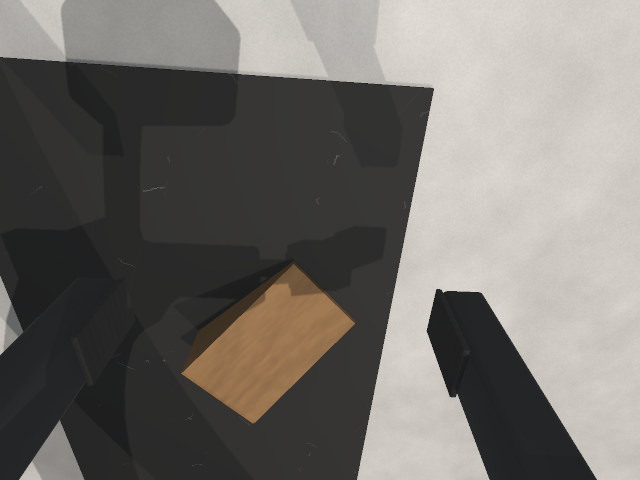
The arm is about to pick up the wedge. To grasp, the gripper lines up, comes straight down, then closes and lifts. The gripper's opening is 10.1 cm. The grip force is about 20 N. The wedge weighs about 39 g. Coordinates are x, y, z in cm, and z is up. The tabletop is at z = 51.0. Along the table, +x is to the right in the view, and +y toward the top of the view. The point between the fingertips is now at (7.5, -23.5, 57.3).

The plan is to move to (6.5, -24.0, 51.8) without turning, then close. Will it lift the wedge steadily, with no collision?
No.

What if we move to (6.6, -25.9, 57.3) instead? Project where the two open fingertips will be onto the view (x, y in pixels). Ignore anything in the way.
(120, 351) and (395, 361)

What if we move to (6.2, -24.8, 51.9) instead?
(159, 252) and (370, 260)
